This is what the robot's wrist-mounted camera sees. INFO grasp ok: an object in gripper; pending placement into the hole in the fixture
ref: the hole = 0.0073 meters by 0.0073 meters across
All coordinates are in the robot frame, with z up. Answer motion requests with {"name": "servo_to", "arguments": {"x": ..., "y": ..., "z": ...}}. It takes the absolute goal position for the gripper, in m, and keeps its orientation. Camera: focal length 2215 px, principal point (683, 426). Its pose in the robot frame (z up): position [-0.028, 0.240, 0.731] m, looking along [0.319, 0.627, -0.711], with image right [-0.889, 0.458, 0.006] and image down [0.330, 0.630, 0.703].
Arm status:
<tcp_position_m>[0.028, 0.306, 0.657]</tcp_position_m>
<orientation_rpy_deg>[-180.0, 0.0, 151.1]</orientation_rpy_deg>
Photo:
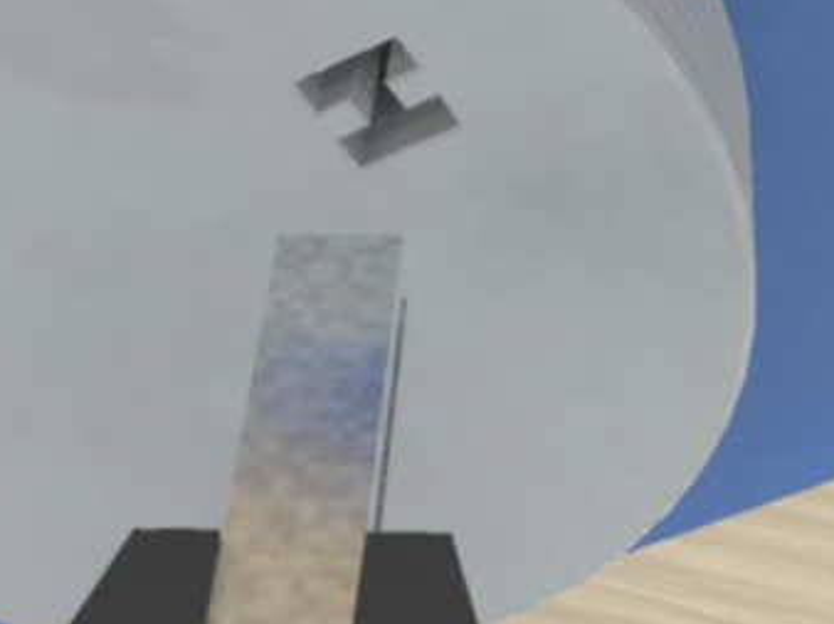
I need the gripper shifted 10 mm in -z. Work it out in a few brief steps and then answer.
Now at [0.028, 0.306, 0.657]
Move by [0.000, 0.000, -0.010]
x: 0.028 + 0.000 = 0.028
y: 0.306 + 0.000 = 0.306
z: 0.657 - 0.010 = 0.647
Final answer: {"name": "servo_to", "arguments": {"x": 0.028, "y": 0.306, "z": 0.647}}
